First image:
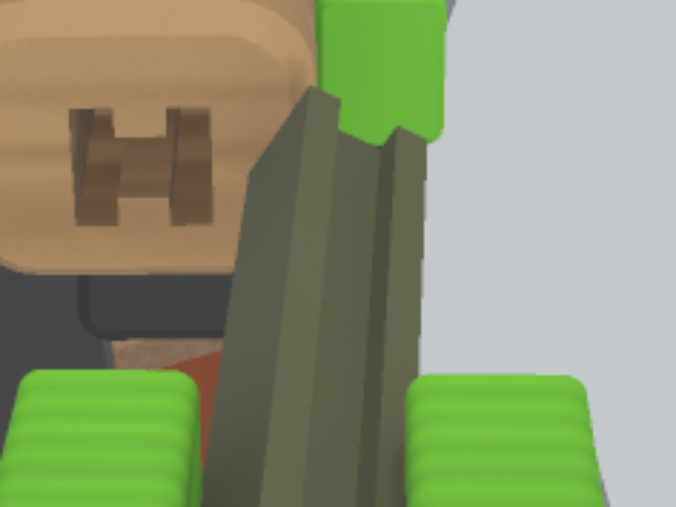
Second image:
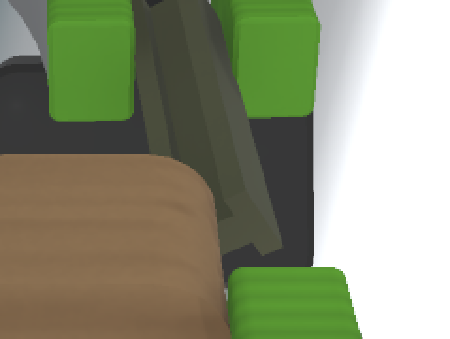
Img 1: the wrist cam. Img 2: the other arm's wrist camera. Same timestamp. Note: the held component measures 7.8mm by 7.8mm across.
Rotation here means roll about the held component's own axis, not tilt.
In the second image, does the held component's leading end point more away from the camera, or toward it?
Toward
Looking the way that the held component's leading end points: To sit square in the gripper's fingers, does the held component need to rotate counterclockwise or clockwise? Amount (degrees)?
28.4° counterclockwise
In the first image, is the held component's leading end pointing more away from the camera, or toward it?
Away
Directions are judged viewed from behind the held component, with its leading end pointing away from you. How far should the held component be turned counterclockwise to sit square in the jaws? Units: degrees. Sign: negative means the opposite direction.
28.4
